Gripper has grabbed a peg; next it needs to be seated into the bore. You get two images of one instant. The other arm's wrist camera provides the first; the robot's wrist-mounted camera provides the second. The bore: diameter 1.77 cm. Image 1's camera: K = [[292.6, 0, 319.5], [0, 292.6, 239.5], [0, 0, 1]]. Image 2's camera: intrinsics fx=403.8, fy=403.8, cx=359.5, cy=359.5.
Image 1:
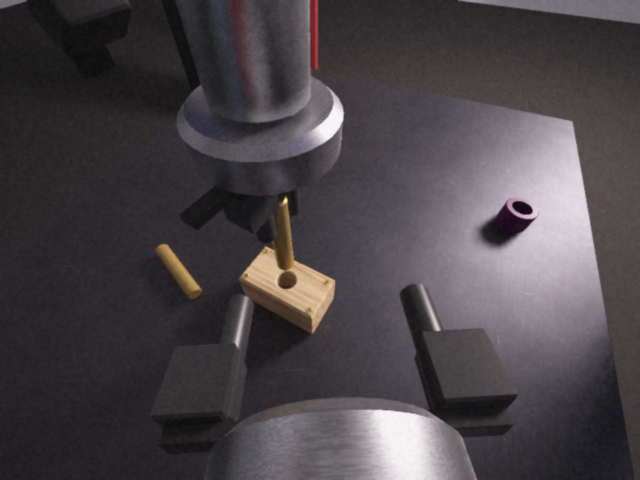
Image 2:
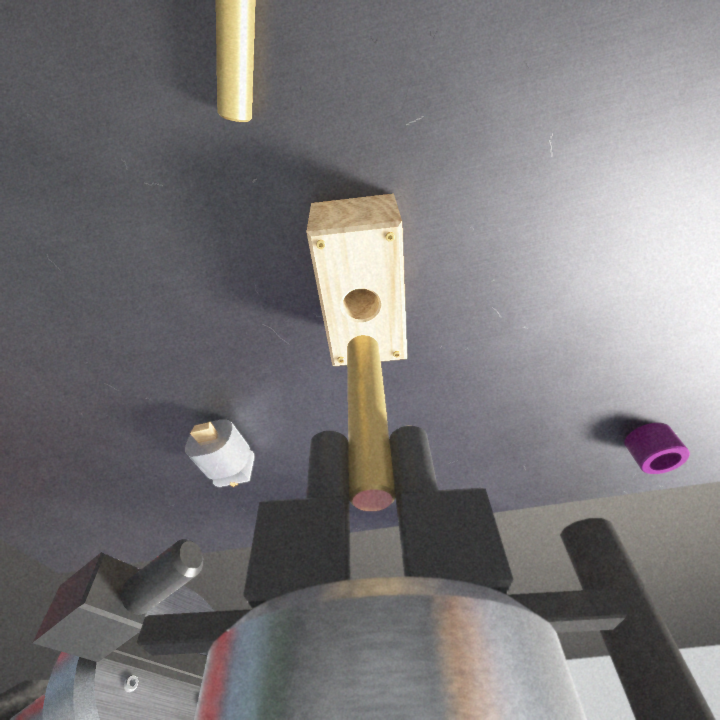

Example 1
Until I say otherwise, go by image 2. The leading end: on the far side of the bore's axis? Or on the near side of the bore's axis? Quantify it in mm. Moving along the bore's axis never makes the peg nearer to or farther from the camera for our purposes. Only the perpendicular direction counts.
Far side, 2.2 mm
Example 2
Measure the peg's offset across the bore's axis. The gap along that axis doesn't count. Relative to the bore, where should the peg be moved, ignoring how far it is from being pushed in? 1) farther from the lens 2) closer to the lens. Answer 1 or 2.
2
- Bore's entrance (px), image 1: [286, 279]
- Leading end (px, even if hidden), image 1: [285, 263]
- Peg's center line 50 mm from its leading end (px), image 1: [279, 223]
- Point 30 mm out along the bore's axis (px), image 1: [283, 261]
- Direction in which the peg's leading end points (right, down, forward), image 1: [-0.01, 0.60, 0.80]
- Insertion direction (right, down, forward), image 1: [-0.01, 0.60, 0.80]
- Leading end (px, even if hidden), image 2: [362, 346]
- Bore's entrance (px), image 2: [360, 305]
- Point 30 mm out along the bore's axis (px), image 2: [363, 343]
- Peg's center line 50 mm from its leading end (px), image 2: [368, 437]
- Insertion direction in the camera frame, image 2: [-0.03, -0.64, 0.77]
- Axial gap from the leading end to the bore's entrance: 29.3 mm
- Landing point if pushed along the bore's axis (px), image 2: [360, 309]
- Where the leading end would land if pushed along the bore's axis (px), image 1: [288, 281]
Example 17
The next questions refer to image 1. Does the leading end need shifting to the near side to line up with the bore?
No
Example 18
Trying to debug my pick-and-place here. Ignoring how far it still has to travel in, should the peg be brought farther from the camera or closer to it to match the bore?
Farther
